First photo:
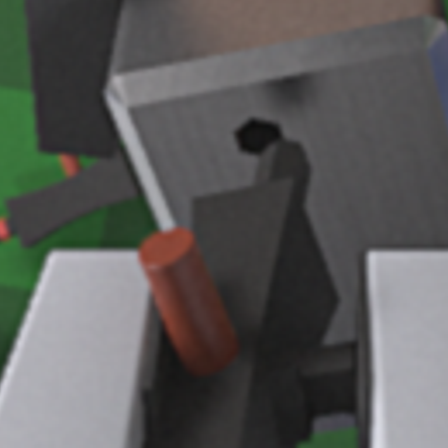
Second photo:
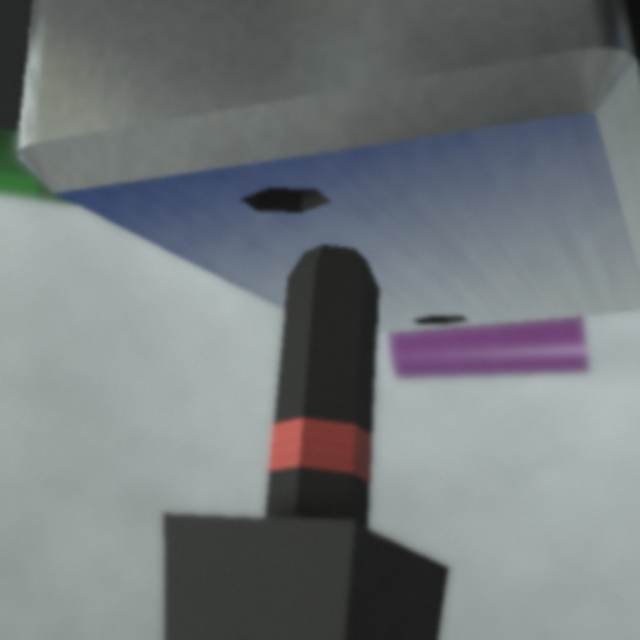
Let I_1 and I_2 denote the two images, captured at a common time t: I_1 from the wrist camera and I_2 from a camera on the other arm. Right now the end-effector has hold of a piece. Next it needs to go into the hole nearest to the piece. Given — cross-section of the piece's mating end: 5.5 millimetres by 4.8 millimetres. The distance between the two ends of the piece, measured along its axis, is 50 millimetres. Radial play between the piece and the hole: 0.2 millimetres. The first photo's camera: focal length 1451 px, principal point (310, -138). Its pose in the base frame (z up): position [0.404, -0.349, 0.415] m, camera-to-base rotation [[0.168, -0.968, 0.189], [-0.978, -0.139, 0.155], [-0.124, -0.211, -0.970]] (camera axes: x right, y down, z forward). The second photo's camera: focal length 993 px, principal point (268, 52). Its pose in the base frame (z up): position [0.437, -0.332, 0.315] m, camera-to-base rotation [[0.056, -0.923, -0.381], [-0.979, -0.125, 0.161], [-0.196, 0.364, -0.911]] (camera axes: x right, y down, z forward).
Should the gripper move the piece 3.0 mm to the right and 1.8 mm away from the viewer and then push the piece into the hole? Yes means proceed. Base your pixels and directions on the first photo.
No. That move goes the wrong way. Swing the piece's tail end 6.2° to the right and 7.2° away from the viewer, pivoting on its leading end. Roll it 4.0° clockwise, as seen from its tail end. Move the piece 3.0 mm to the left and 1.8 mm away from the viewer. Then guide it straight in.
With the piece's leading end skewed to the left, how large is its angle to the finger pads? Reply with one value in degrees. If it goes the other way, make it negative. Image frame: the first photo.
-6.3
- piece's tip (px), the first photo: (287, 152)
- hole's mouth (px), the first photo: (259, 137)
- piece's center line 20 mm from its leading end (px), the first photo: (260, 282)
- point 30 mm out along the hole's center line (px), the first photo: (247, 369)
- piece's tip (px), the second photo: (335, 256)
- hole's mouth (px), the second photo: (286, 200)
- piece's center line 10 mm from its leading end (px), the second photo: (323, 430)
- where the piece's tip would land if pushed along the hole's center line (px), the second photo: (332, 189)
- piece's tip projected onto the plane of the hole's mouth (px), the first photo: (288, 126)
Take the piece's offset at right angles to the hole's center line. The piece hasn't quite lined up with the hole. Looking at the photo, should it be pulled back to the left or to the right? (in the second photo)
It should be pulled back to the left.
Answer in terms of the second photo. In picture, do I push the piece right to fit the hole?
No
